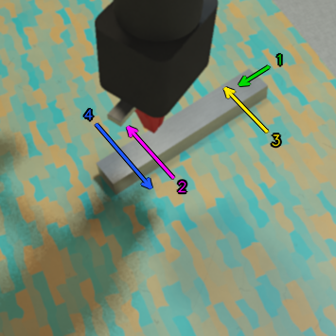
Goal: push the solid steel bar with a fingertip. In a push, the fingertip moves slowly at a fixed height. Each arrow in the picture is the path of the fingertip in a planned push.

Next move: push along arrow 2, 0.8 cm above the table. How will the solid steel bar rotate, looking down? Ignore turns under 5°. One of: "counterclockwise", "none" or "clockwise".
clockwise
